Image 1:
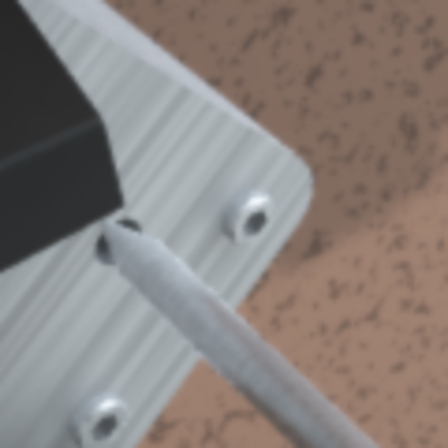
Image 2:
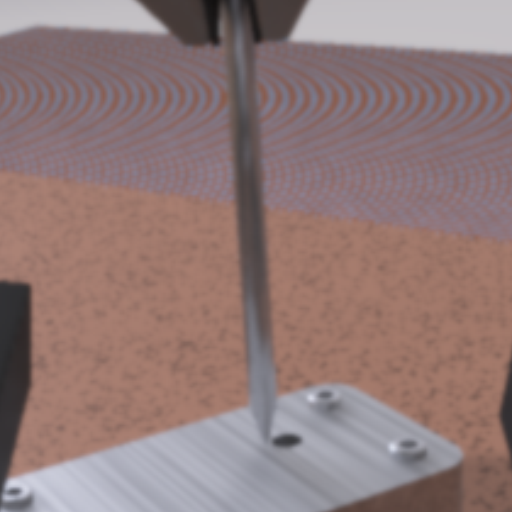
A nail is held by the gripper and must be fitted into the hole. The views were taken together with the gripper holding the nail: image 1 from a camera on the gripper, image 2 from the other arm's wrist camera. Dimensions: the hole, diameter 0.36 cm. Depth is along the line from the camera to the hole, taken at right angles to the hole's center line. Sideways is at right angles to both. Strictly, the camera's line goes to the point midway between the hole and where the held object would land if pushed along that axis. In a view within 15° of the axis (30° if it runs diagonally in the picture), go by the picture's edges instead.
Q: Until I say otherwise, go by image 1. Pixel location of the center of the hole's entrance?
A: (118, 242)
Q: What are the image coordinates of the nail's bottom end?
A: (103, 223)
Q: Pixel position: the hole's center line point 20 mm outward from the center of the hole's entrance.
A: (289, 404)
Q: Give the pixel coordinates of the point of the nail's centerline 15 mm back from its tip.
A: (228, 343)
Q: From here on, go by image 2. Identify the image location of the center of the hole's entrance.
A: (286, 440)
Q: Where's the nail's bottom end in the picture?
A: (265, 443)
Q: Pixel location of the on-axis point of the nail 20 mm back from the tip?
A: (254, 279)
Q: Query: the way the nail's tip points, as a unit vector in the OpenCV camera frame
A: [0.06, 0.88, 0.46]
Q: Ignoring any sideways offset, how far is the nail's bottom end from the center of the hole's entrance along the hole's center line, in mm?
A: 0.2 mm
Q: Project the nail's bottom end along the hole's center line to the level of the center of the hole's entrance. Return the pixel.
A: (265, 444)
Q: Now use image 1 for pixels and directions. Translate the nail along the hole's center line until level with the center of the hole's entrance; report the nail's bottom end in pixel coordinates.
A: (102, 222)
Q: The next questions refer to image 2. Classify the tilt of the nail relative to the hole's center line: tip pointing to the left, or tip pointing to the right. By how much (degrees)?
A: 0 deg
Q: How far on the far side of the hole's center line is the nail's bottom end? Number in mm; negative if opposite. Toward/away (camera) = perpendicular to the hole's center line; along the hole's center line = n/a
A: -0.6
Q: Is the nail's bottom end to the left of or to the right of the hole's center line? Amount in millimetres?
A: left, 2.5 mm
